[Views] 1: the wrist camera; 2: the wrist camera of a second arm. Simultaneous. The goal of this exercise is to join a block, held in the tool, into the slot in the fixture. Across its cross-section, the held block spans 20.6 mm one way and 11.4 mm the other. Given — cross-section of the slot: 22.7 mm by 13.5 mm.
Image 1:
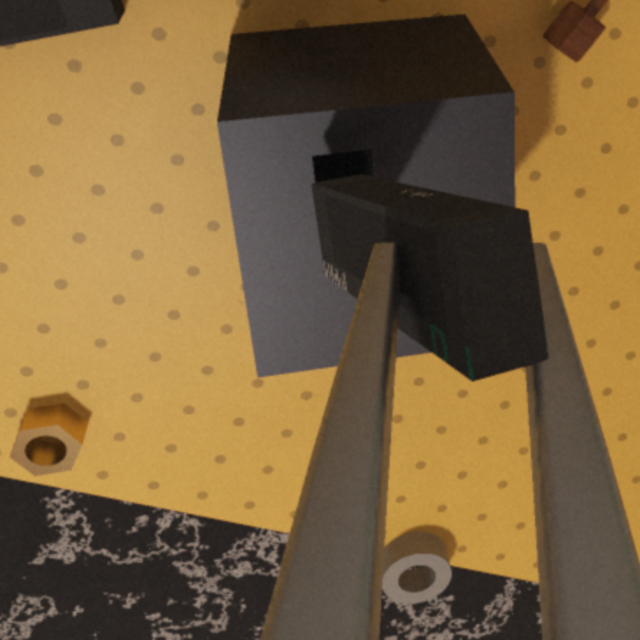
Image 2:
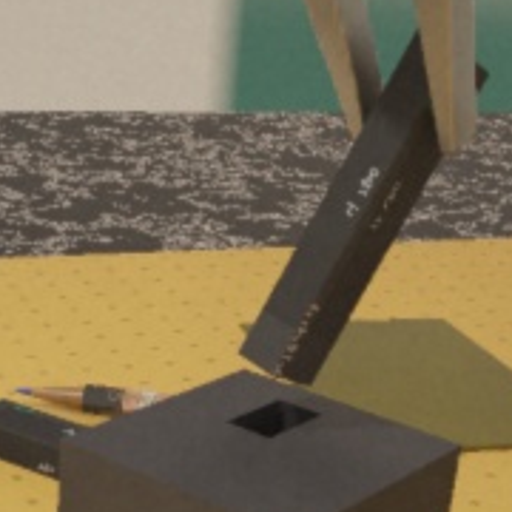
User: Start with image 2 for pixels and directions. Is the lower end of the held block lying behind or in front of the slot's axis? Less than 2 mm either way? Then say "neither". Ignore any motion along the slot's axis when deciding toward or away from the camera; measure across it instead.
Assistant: neither
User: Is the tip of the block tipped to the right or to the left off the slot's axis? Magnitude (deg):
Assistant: left, 23°
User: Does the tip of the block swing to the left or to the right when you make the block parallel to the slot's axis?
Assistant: right
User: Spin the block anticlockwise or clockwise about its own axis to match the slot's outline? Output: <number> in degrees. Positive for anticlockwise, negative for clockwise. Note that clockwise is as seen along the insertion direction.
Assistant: 0
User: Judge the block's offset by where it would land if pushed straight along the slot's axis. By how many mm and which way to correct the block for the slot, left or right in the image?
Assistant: 1 mm right
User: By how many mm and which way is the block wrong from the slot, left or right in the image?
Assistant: 1 mm left
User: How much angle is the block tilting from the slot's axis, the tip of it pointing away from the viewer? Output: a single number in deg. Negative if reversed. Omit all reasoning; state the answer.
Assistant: -12
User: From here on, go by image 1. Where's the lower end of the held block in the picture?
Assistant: (343, 224)
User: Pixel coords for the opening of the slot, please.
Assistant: (345, 195)
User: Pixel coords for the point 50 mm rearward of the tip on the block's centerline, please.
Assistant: (416, 257)
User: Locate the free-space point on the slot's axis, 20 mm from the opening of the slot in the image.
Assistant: (352, 241)
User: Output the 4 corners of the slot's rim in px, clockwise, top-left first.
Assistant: (311, 155), (371, 149), (377, 233), (321, 240)
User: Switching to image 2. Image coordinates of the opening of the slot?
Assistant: (274, 418)
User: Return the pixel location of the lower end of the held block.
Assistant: (274, 370)
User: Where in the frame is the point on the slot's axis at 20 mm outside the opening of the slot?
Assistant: (283, 342)
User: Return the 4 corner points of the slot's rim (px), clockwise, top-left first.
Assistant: (225, 421), (279, 399), (322, 414), (269, 438)
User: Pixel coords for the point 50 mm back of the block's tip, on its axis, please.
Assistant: (378, 186)
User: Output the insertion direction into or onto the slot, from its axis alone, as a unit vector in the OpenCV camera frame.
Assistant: [-0.08, 0.90, 0.43]
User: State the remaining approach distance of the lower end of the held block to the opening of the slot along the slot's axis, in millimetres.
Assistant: 12 mm
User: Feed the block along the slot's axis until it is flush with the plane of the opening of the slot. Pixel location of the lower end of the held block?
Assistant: (269, 416)
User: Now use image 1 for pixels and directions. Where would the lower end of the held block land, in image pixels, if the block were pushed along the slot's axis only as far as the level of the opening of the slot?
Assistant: (339, 197)
